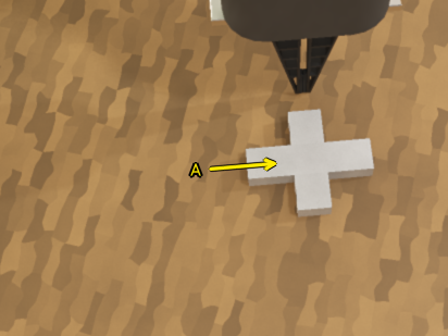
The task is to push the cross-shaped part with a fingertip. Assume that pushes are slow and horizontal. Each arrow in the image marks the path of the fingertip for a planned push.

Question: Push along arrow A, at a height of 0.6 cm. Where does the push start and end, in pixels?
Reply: From [210, 168] to [274, 163]

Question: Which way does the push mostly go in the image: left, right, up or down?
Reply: right

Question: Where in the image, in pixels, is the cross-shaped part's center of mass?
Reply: [309, 162]

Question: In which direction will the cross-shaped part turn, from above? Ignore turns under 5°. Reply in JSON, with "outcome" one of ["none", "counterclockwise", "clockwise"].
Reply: {"outcome": "none"}
